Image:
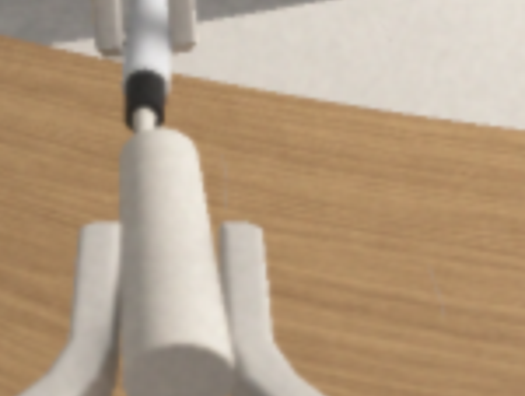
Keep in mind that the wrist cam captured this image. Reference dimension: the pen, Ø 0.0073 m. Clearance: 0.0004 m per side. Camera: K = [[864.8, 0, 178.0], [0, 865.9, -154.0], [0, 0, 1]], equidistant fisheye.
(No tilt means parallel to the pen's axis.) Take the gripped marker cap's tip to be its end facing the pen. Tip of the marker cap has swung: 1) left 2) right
1
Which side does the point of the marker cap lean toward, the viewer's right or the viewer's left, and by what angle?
The viewer's left, 3°
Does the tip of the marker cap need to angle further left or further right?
Further right
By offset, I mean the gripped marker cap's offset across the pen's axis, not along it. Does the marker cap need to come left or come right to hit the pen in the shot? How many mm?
Left, 2.4 mm
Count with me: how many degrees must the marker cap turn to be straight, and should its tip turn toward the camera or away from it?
4 degrees, toward the camera.
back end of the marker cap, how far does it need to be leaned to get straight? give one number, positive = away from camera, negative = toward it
+4°
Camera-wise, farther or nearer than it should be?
Nearer
